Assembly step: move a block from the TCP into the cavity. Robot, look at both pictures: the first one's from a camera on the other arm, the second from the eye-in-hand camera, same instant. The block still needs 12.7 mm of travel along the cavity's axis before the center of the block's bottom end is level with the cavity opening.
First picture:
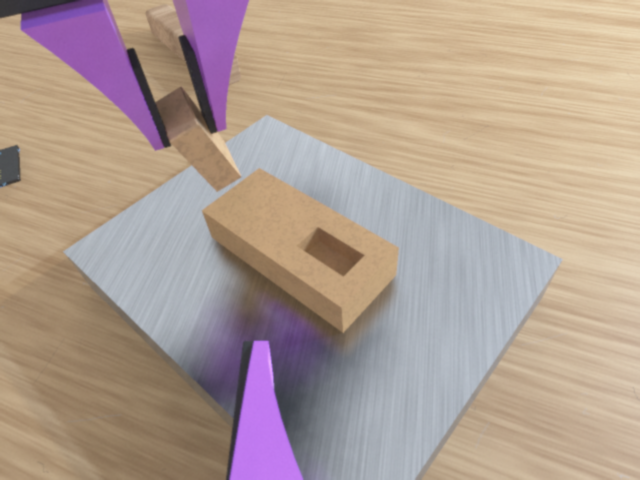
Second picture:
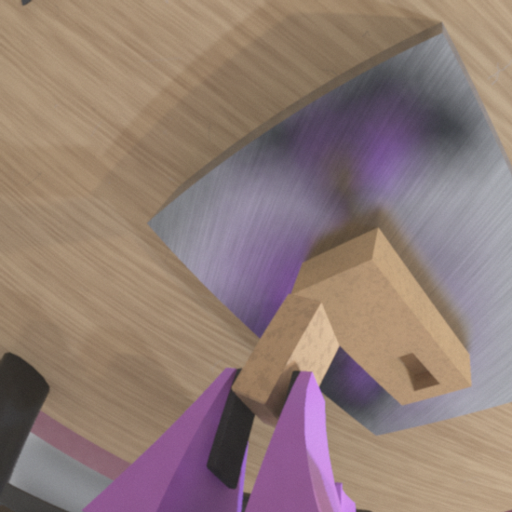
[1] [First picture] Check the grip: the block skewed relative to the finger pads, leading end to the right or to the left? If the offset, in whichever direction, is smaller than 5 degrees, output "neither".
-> right

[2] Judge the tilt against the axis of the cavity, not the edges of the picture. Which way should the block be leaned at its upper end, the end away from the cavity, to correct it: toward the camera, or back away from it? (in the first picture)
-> Back away from it

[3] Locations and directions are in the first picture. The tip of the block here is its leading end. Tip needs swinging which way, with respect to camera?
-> Toward the camera.

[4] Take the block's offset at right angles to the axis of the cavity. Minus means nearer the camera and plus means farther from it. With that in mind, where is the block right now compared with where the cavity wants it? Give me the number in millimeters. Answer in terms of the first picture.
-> +34.6 mm

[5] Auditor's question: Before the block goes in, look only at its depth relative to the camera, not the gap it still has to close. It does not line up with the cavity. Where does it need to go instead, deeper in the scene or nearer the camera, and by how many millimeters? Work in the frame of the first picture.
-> Nearer the camera, 34.6 mm

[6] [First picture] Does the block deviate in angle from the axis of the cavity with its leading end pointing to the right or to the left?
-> right

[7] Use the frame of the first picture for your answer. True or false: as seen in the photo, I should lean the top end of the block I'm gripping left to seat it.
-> False

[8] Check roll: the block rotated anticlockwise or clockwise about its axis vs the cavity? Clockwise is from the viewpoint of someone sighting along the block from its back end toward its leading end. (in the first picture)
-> clockwise
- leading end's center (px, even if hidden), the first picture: [221, 166]
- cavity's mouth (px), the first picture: [330, 250]
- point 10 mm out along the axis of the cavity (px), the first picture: [328, 229]
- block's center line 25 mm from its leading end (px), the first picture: [179, 118]
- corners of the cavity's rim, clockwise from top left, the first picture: [296, 245], [317, 226], [364, 255], [343, 276]
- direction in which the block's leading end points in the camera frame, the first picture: [0.29, 0.42, 0.86]
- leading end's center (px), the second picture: [315, 319]
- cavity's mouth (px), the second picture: [413, 373]
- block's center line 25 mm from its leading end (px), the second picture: [268, 405]
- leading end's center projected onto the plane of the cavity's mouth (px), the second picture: [325, 285]
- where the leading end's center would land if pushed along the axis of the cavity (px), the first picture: [229, 194]

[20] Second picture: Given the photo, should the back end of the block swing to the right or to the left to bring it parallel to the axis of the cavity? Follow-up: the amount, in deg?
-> right, 16 degrees
